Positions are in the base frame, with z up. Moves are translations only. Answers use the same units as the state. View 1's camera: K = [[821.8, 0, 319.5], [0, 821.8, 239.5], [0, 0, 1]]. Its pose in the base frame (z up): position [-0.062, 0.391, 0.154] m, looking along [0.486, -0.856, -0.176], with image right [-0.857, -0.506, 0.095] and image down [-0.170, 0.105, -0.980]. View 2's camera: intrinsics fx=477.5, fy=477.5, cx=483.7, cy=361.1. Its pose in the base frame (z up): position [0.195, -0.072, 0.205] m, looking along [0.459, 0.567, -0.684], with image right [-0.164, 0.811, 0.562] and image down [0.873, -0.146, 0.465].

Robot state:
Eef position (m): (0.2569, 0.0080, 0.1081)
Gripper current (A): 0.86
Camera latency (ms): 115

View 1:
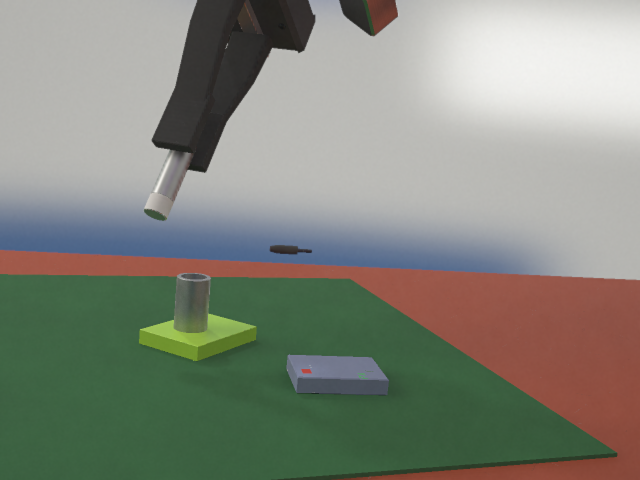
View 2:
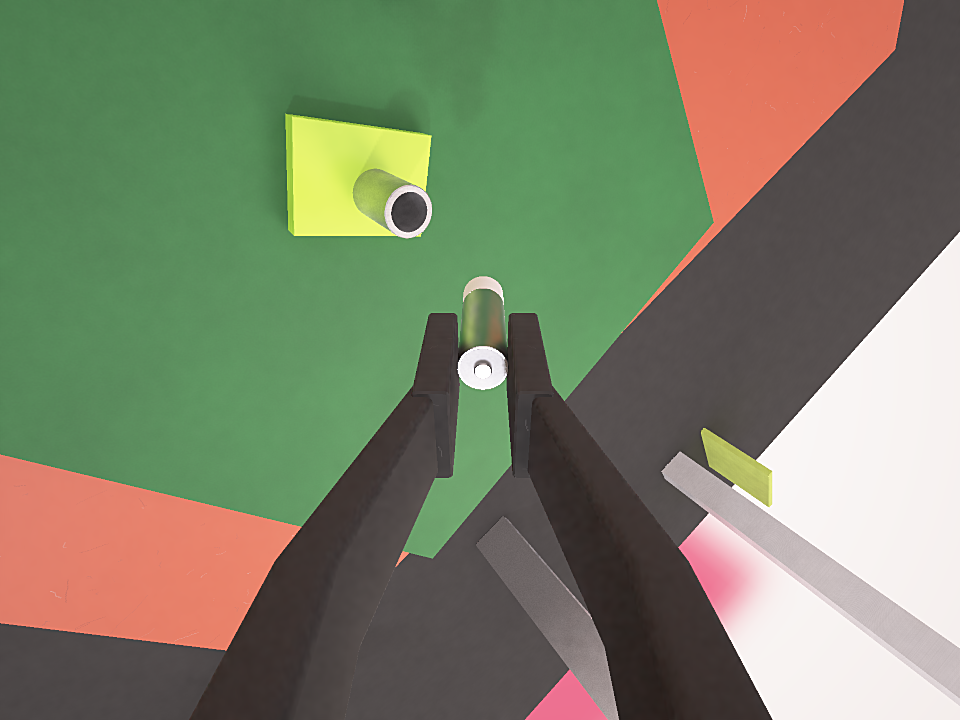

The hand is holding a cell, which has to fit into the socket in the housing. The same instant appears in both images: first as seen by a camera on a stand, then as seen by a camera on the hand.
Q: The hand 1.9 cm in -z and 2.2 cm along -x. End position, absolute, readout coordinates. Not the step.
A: (0.2349, 0.0080, 0.0891)
